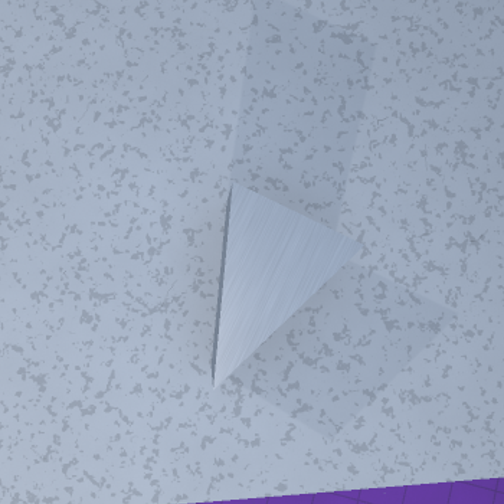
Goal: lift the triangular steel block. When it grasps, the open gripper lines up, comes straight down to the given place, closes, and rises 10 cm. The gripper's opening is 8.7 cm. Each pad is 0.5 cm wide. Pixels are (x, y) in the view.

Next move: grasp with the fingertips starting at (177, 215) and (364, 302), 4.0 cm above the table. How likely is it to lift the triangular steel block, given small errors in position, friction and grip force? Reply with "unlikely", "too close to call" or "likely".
too close to call
